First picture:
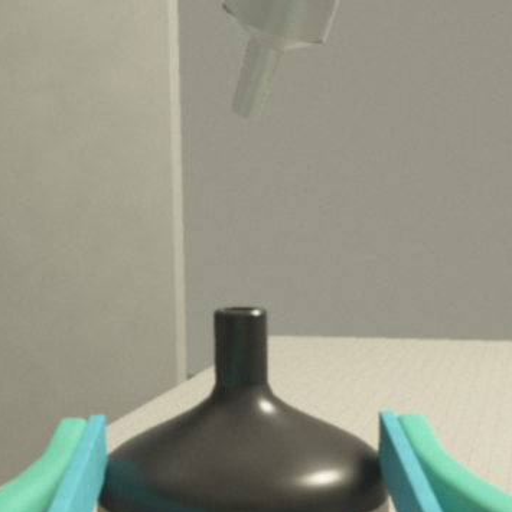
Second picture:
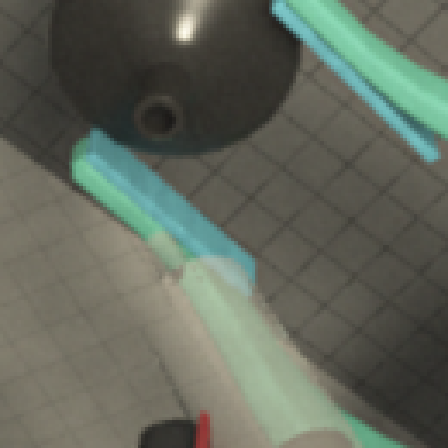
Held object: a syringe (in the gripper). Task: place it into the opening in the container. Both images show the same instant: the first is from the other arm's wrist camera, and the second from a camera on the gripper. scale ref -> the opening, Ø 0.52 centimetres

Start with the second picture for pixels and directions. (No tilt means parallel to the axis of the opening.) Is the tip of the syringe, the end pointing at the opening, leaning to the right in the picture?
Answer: No
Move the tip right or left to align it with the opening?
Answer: left
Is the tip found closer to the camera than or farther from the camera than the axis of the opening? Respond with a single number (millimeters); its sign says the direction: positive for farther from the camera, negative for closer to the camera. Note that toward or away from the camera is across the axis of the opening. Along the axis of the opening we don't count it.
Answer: 1
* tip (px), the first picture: (244, 113)
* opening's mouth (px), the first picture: (240, 309)
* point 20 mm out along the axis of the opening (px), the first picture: (238, 171)
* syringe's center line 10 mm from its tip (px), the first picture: (266, 44)
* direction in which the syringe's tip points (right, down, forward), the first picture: [-0.31, 0.81, 0.50]
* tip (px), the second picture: (158, 244)
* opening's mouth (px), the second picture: (158, 119)
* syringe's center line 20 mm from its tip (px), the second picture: (218, 343)
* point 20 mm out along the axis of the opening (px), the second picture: (141, 195)
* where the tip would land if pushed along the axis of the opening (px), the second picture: (179, 132)
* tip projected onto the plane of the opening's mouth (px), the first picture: (247, 311)
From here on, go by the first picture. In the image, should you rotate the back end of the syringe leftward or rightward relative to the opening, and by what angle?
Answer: Leftward, 18.2°
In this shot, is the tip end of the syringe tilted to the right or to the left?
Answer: It's tilted to the left.
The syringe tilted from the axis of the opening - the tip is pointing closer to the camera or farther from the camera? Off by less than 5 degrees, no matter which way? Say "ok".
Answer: farther
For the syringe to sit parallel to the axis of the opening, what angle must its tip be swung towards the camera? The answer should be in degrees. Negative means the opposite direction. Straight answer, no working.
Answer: 20.9
